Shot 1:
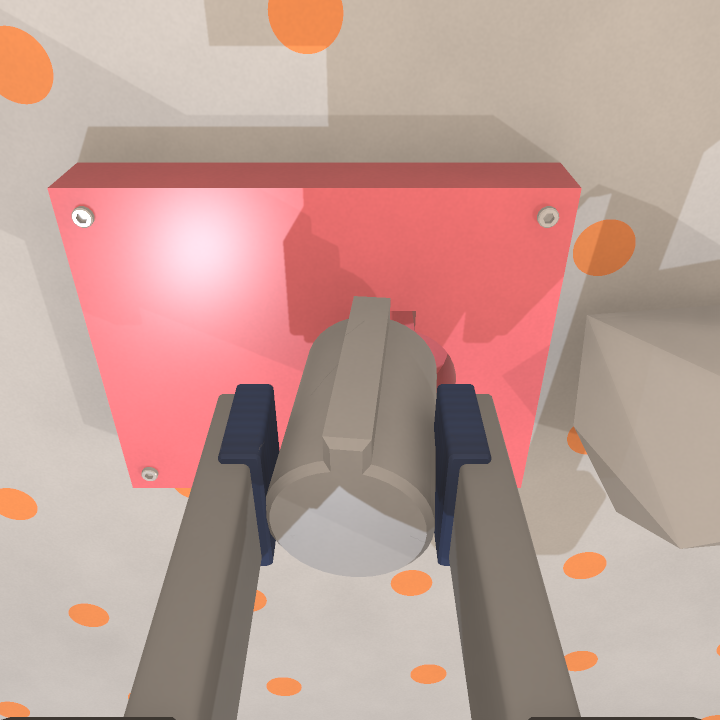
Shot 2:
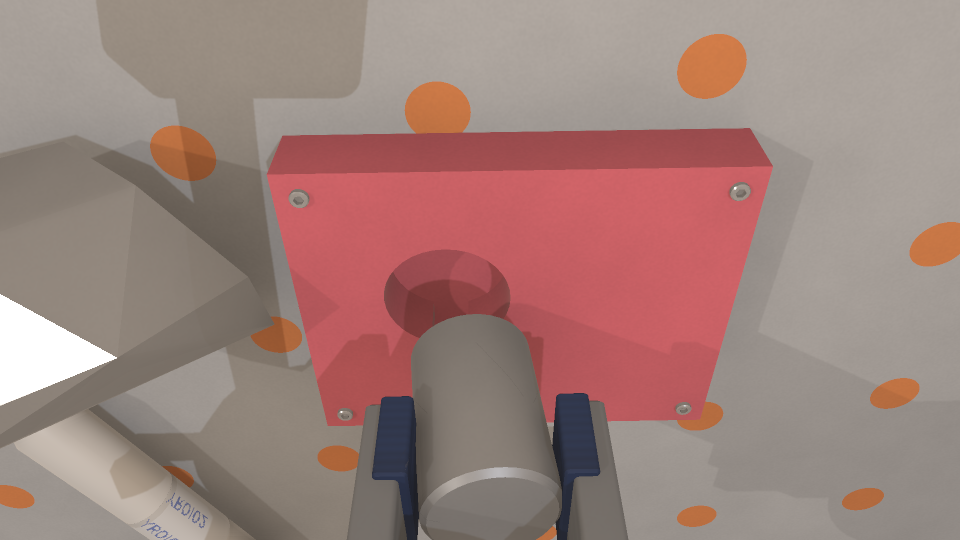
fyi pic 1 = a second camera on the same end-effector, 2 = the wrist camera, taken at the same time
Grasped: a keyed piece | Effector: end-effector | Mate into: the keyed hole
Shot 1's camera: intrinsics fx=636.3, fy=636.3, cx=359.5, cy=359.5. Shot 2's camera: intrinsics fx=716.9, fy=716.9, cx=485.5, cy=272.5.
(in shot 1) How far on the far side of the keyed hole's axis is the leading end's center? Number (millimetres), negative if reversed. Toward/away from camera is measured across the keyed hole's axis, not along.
-10

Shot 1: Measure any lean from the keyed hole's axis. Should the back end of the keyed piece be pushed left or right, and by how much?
Right, 6°

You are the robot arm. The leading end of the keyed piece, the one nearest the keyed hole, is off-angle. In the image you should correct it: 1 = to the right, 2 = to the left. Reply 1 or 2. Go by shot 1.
2

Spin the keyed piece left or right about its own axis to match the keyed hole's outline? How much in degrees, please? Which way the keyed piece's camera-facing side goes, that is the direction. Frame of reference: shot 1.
0°

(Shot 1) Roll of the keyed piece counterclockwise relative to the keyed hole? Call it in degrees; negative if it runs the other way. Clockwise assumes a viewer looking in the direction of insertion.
0

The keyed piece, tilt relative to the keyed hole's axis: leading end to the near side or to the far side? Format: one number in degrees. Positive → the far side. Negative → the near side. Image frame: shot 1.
-1

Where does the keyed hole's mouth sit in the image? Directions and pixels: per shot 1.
x=392, y=382

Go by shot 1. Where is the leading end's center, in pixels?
x=371, y=368

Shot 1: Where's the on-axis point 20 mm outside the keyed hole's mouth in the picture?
x=396, y=441

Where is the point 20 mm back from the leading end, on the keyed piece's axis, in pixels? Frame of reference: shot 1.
x=361, y=433

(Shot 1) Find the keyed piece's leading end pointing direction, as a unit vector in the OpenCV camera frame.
[0.11, -0.58, 0.81]

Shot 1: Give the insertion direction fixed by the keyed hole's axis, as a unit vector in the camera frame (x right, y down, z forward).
[0.00, -0.57, 0.82]

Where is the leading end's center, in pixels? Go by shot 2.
x=469, y=354

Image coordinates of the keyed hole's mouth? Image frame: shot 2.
x=447, y=299

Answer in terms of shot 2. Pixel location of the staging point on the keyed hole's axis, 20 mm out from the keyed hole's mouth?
x=444, y=364

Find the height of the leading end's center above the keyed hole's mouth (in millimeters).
8

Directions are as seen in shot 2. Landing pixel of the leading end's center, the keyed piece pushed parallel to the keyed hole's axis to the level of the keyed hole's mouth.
x=470, y=329

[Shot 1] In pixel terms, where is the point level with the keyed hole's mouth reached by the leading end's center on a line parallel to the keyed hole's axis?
x=371, y=346

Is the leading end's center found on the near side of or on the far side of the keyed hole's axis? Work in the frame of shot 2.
far side

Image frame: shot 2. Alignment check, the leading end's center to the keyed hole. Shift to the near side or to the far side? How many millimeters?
9 mm to the near side

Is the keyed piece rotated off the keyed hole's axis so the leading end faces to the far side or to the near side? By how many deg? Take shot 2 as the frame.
1° to the far side

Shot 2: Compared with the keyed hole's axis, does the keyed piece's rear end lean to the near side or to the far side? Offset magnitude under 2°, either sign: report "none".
none
